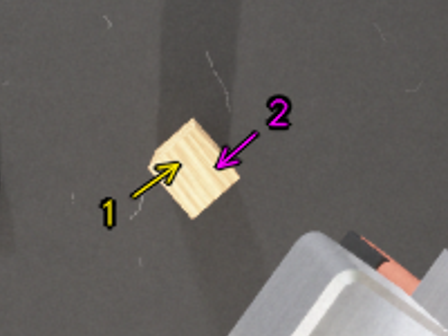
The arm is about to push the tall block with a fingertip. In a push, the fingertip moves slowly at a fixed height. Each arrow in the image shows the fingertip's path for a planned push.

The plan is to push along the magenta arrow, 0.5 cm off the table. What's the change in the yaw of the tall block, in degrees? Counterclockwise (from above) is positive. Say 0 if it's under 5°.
-32
